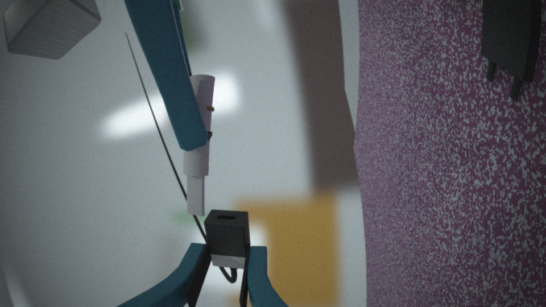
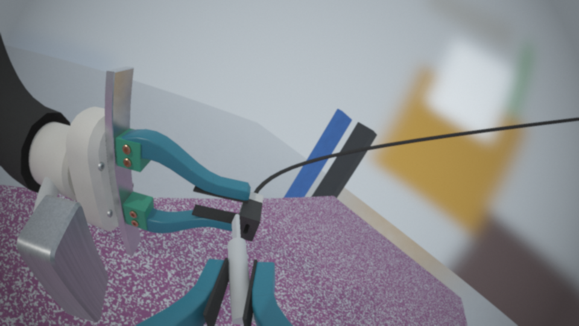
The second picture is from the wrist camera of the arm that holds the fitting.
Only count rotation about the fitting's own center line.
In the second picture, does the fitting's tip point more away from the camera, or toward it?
away
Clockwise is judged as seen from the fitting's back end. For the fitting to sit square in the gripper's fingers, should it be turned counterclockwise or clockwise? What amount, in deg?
counterclockwise, 27°
